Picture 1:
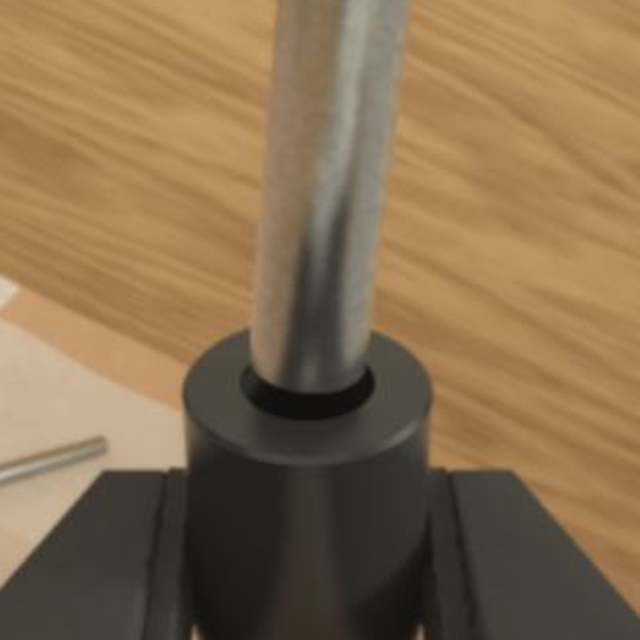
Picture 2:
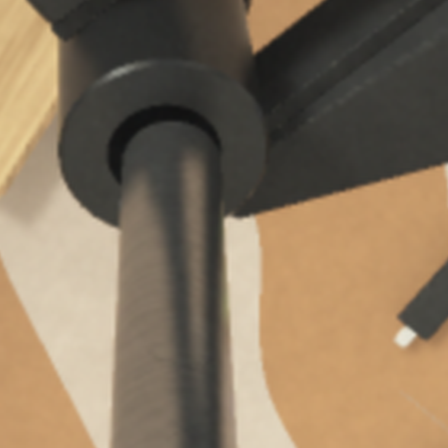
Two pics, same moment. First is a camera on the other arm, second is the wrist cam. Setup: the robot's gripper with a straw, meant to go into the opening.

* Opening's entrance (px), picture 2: (164, 153)
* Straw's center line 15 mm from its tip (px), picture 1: (326, 175)
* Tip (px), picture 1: (307, 358)
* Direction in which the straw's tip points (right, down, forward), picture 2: [0.00, -0.54, 0.84]
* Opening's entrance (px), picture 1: (307, 380)
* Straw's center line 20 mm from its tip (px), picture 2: (172, 291)
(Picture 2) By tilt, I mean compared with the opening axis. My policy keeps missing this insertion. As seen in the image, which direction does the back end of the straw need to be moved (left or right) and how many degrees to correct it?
Right, 3 degrees
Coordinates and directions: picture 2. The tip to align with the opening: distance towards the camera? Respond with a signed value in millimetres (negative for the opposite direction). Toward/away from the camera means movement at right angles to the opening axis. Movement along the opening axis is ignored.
-0.3
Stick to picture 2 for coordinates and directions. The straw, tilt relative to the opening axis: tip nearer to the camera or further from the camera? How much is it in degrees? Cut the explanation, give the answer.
Further, 4°
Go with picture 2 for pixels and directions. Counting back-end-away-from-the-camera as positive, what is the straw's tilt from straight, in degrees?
-4 degrees
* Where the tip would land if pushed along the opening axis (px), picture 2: (170, 150)
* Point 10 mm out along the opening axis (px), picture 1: (307, 264)
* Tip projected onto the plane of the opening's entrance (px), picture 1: (307, 385)
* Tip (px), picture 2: (171, 164)
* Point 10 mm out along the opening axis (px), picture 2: (170, 218)
